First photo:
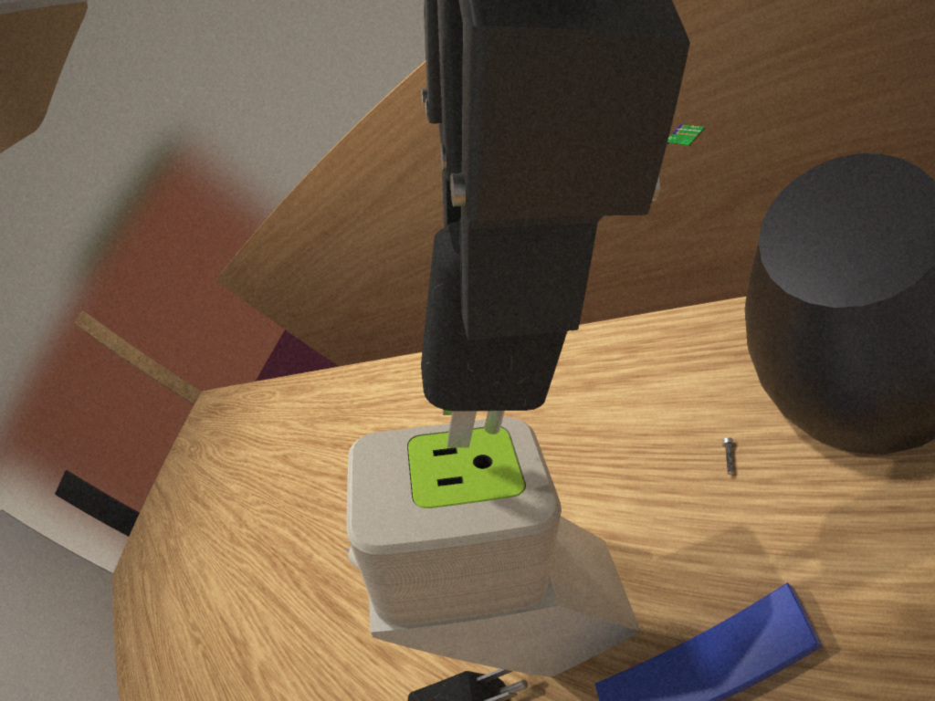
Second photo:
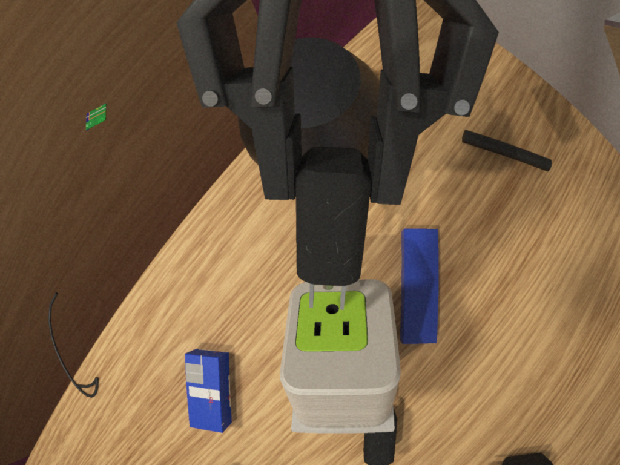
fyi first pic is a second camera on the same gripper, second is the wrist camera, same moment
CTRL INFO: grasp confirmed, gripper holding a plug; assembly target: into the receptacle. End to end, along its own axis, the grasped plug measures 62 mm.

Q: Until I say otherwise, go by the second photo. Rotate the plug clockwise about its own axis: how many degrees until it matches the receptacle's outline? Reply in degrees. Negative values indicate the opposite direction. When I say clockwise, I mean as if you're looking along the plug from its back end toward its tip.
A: -1
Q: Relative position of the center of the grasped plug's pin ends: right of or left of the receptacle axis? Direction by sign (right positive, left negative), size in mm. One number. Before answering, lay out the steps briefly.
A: Tip at [327, 296], receptacle at [332, 319]
Gap along the axis ≈ 12.9 mm
Pushed straight in, it lands at [329, 313]
Its miss has a component of 2.2 px left
Scale that way ≈ 2.19 px/mm
Offset = 2.2 / 2.19 = 1.0 mm
So: -1.0
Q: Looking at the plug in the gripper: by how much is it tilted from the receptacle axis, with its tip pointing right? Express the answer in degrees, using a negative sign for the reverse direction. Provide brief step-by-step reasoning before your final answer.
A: Tip at [327, 296]
50 mm back along its center line: [333, 189]
If it were straight, that would be at [316, 200]
The difference has a component of 18.2 px right
At about 2.92 px/mm, that's 18.2 / 2.92 = 6.2 mm
Its back end leans asin(6.2 / 50) = 7° that way, so its tip points left
So: -7
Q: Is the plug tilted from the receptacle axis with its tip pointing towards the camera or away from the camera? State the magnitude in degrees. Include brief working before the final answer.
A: Tip at [327, 296]
50 mm back along its center line: [333, 189]
If it were straight, that would be at [316, 200]
The difference has a component of 10.6 px away from the camera
At about 1.59 px/mm, that's 10.6 / 1.59 = 6.7 mm
Its back end leans asin(6.7 / 50) = 8° that way, so its tip points towards the camera
So: Towards, 8 deg
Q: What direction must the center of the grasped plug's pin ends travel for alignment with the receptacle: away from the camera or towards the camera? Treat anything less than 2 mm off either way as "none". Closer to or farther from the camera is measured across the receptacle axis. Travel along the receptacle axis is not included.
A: Towards
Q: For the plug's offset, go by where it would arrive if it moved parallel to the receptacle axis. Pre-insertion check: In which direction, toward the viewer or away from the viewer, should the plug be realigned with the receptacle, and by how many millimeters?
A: Toward the viewer, 3.3 mm
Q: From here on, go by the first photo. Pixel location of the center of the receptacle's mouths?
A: [463, 464]
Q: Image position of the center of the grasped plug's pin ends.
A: [472, 429]
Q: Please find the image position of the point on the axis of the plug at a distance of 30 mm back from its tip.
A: [488, 351]
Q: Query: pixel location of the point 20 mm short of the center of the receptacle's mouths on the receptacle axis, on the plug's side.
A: [461, 415]
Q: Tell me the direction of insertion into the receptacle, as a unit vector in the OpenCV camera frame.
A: [0.03, 0.83, 0.56]
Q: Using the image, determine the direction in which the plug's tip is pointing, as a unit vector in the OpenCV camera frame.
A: [-0.13, 0.77, 0.62]
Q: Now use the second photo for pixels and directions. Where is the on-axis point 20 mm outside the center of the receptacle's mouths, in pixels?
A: [329, 291]
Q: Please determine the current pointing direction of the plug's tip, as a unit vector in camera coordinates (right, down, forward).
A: [-0.01, 0.85, 0.52]
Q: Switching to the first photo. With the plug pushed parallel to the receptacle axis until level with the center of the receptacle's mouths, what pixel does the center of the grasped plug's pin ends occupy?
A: [473, 459]
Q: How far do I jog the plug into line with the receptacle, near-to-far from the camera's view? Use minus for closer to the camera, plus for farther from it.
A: -1.7 mm
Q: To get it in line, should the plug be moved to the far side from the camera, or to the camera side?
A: To the camera side, 1.7 mm.
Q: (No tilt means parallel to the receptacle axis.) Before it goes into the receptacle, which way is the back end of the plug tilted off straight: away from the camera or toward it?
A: The back end is tilted 5° toward the camera.
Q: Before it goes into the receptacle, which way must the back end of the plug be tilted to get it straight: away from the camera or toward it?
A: The back end must be tilted 5° away from the camera.
